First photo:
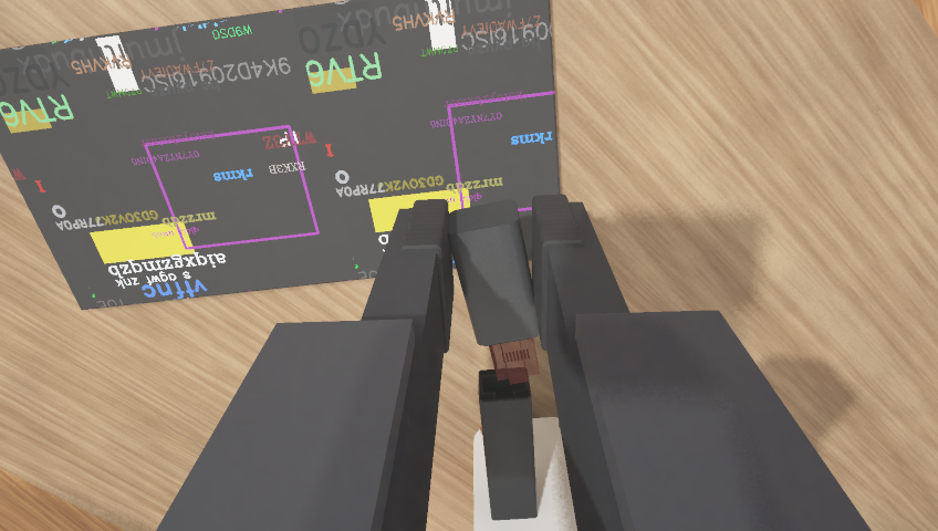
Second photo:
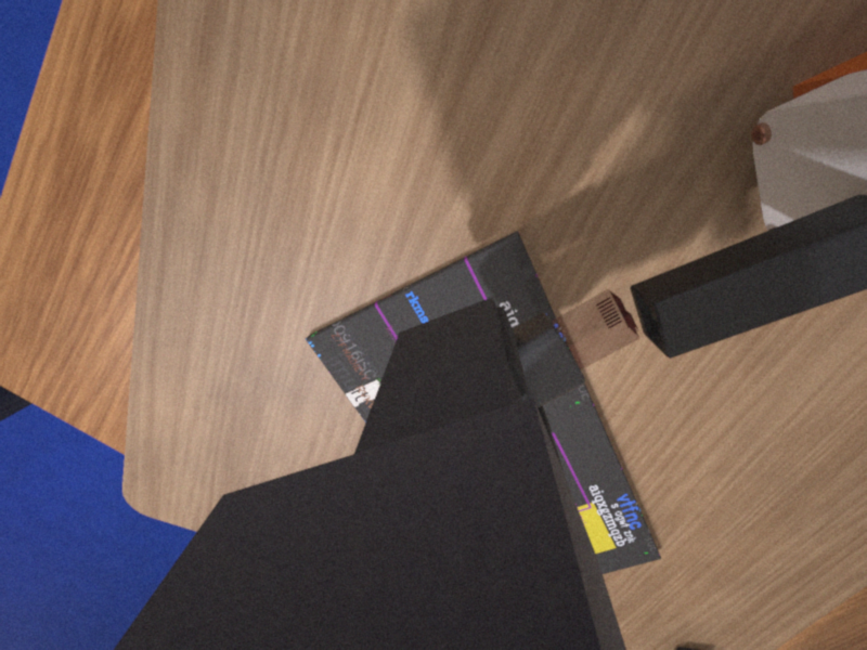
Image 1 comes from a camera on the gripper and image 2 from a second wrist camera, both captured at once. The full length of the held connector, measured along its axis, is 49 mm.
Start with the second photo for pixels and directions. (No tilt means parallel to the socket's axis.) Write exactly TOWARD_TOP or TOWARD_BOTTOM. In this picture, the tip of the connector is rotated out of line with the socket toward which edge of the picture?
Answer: TOWARD_TOP
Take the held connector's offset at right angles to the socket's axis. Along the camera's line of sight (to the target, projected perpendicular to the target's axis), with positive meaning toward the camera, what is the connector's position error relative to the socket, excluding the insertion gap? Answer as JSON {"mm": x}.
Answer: {"mm": 2.2}
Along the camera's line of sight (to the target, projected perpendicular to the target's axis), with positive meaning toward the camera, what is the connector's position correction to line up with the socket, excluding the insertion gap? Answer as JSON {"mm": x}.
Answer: {"mm": -2.2}
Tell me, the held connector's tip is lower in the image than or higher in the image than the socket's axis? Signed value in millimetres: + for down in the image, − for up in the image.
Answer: -3.7
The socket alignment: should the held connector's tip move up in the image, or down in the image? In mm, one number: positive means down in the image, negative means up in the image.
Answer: 3.7
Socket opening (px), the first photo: (503, 383)
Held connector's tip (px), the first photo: (518, 369)
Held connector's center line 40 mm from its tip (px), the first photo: (489, 248)
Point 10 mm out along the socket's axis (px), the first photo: (501, 354)
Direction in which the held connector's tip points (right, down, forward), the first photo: [0.22, 0.84, 0.50]
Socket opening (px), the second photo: (648, 321)
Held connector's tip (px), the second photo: (624, 313)
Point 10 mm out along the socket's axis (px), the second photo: (605, 337)
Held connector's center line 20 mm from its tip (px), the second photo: (546, 356)
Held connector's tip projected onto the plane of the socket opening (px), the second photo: (643, 305)
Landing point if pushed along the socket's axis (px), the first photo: (518, 382)
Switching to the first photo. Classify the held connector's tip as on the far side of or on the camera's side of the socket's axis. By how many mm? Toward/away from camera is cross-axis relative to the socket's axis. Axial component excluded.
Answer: 0.0 mm
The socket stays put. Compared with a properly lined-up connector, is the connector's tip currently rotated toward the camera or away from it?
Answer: The tip is rotated 3.6° away from the camera.
